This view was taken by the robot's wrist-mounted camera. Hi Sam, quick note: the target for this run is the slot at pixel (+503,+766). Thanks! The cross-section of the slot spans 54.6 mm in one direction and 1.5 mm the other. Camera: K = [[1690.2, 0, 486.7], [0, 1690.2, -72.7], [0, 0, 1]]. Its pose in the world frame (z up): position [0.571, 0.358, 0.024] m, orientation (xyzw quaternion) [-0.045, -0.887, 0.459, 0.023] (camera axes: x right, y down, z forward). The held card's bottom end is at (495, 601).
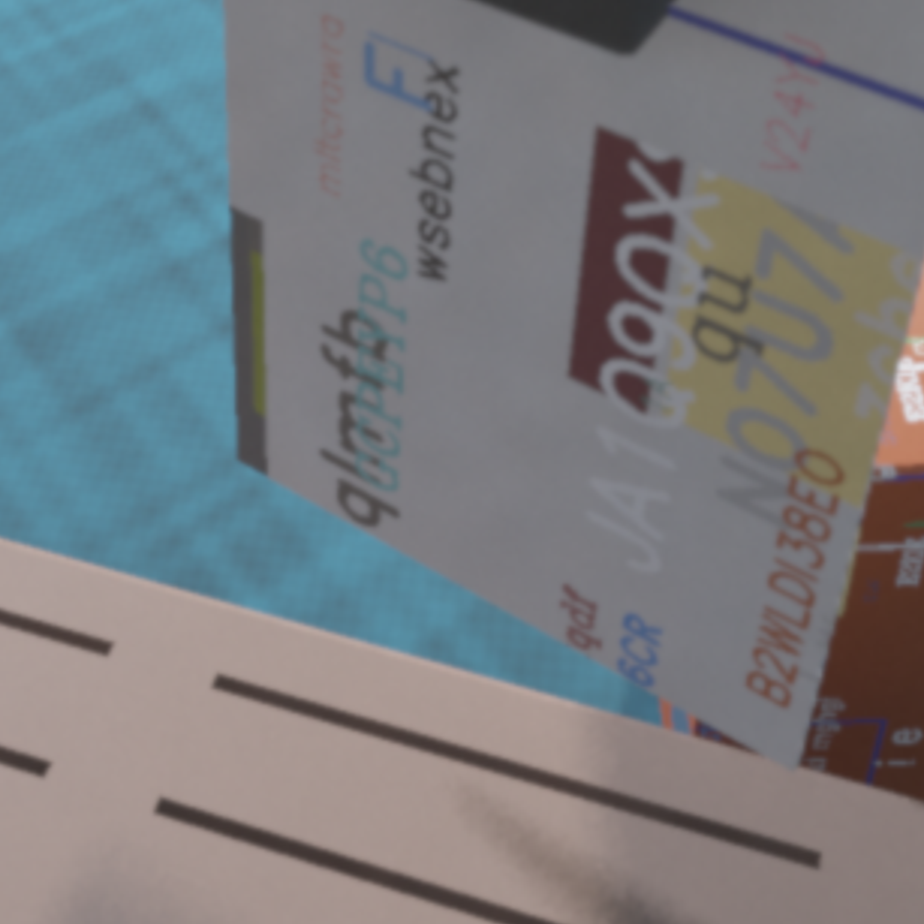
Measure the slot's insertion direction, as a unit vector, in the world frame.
[0.00, 0.00, -1.00]
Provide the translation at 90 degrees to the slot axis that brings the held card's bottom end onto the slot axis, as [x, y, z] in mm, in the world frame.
[-0.2, 5.4, 0.0]
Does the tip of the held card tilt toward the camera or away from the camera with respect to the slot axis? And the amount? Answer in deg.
Toward, 4.1°
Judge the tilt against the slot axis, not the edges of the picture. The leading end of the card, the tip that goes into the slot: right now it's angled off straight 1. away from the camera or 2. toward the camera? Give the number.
2
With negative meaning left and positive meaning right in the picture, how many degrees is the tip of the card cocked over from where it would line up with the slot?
-3.2°
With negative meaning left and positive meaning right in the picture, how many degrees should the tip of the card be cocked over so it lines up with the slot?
3.2°
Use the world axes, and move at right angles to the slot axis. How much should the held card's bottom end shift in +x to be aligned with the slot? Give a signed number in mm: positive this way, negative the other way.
0
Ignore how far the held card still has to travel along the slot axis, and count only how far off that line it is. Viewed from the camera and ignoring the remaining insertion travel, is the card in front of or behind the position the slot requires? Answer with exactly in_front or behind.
behind
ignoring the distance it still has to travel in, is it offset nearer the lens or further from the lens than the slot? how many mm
further from the lens, 5 mm
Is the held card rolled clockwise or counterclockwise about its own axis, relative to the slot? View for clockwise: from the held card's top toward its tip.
Clockwise
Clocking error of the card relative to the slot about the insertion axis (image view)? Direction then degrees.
CW 14.5 deg
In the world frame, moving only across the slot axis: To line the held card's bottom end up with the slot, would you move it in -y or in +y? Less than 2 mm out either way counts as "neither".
+y
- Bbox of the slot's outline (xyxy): [218, 675, 812, 867]
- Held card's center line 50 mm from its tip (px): (538, 127)
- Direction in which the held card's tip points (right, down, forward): [-0.06, 0.85, 0.52]
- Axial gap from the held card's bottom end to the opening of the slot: 16 mm
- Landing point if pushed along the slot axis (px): (495, 707)
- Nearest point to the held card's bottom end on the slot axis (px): (504, 661)
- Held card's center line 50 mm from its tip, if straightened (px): (497, 160)
